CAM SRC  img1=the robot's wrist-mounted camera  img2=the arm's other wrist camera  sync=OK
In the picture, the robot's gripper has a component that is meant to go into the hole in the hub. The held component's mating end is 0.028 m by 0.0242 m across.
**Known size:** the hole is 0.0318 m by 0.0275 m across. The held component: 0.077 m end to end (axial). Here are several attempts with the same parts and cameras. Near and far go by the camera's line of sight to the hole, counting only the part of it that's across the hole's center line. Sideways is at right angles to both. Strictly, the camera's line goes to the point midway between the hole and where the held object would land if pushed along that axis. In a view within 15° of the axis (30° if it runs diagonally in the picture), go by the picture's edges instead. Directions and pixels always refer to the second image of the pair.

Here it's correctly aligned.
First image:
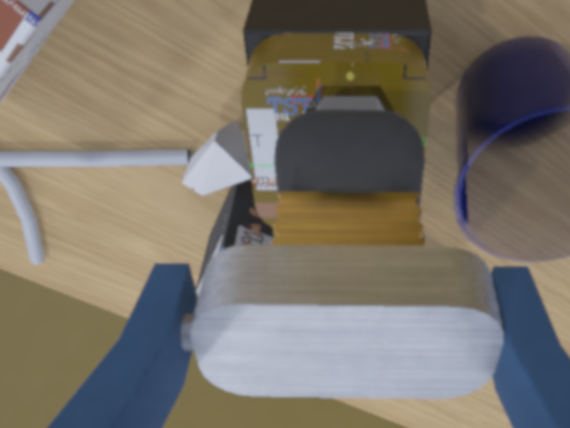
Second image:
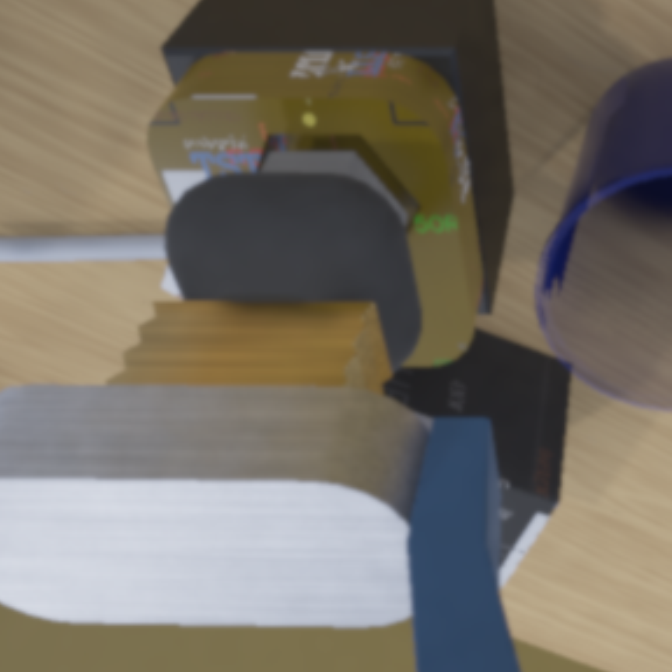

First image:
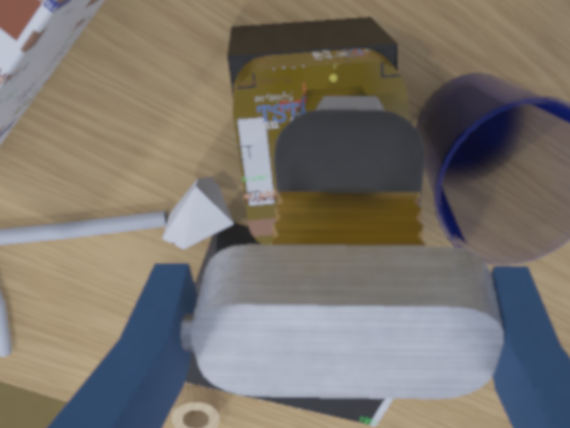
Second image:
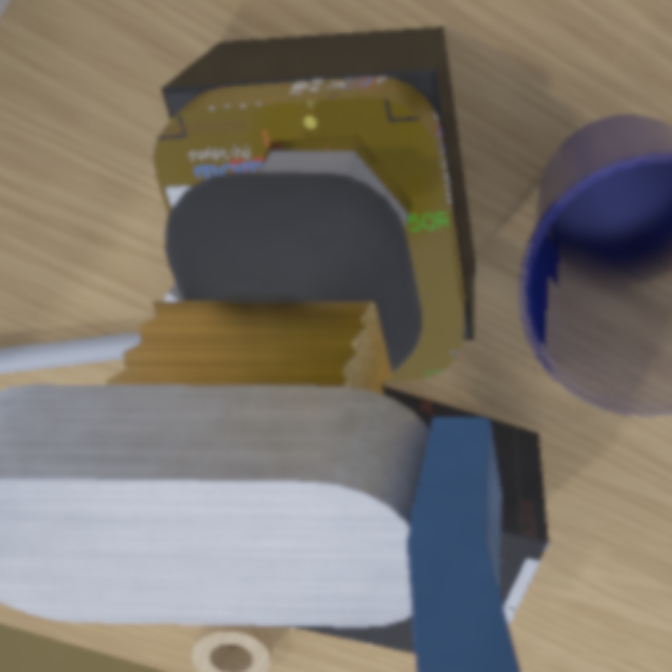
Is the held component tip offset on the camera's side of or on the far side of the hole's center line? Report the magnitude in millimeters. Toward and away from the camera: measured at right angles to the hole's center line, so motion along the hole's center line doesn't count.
Camera's side, 4.8 mm
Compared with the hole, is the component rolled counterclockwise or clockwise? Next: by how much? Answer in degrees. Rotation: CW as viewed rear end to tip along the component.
Clockwise, 1.3°
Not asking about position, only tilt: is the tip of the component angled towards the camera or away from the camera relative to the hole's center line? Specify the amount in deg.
Towards, 15.8°

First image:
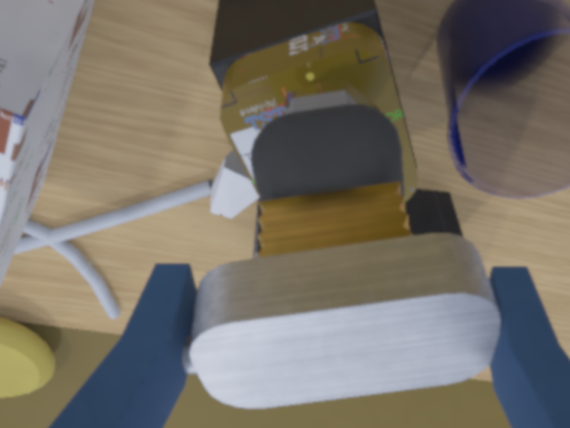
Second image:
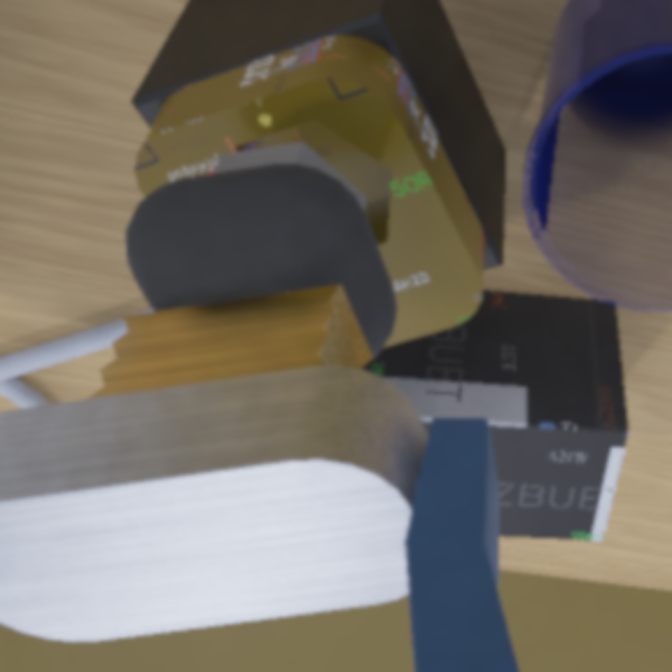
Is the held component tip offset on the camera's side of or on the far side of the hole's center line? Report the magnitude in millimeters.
Camera's side, 4.0 mm
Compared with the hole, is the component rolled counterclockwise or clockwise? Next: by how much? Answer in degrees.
Clockwise, 9.7°
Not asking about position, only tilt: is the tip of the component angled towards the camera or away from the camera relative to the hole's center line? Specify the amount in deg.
0.0°

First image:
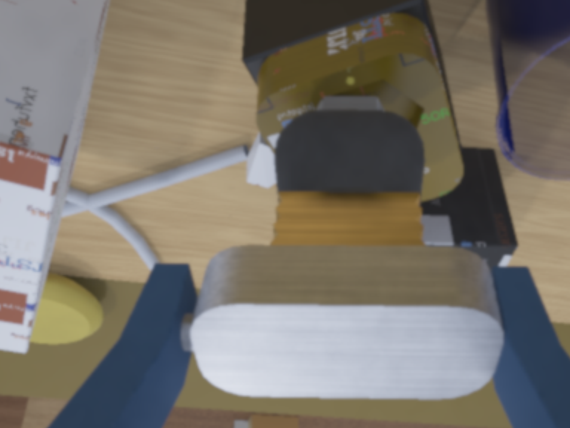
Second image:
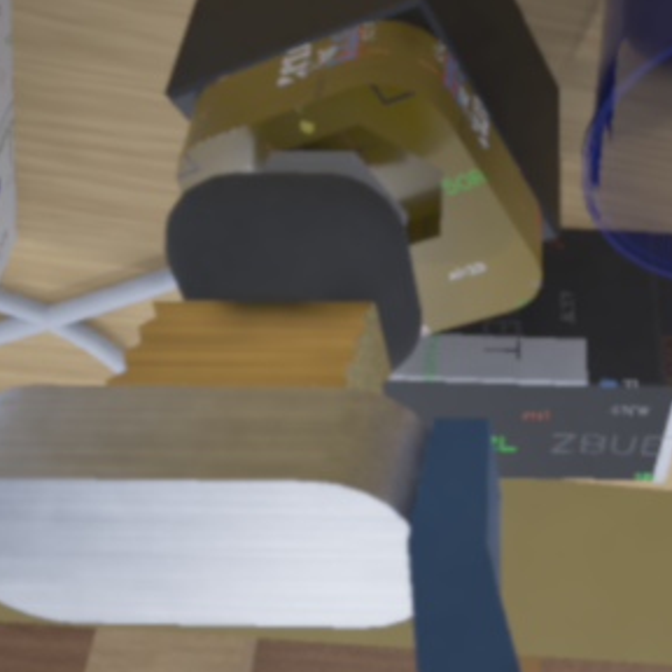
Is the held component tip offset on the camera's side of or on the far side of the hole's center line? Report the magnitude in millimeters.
Far side, 2.4 mm
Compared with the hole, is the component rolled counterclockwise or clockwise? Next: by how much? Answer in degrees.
Clockwise, 19.4°
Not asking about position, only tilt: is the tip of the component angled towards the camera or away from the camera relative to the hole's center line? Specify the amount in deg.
Away, 9.3°
